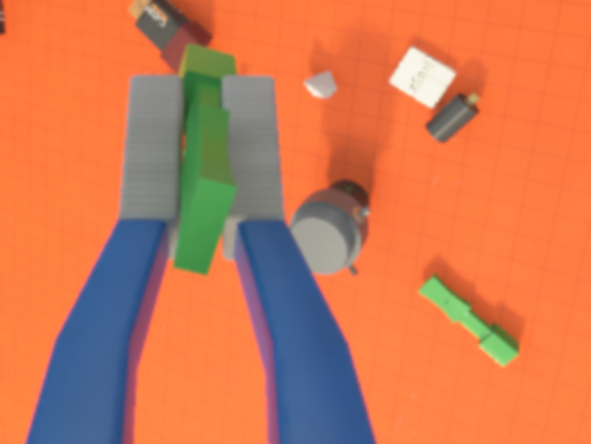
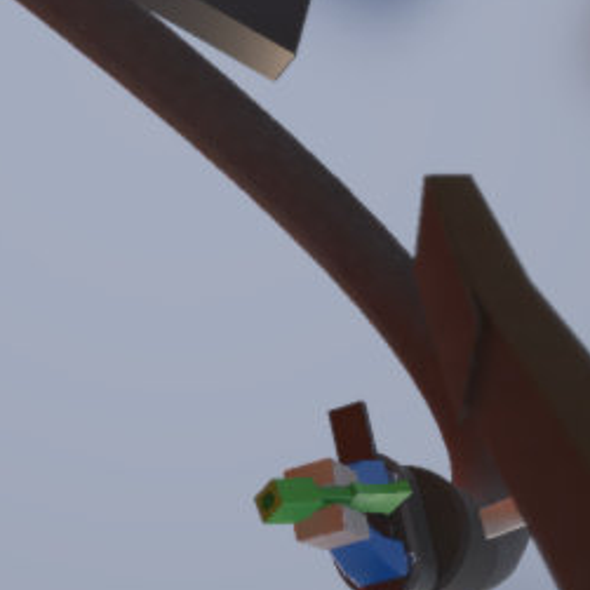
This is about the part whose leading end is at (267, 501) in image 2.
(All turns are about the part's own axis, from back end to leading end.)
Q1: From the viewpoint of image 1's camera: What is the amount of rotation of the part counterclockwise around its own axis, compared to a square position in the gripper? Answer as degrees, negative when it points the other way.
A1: -15.1
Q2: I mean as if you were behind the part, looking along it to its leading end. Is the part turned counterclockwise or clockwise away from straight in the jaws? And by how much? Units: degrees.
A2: 15.1° clockwise
